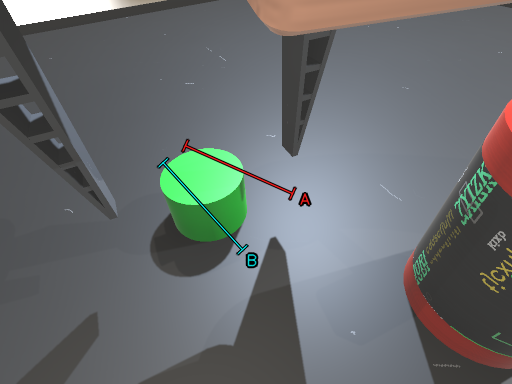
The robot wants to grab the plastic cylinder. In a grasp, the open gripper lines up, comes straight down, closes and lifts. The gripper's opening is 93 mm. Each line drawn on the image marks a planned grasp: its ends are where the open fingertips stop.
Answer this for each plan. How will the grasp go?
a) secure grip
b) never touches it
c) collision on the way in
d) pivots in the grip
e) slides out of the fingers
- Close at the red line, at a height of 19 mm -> e
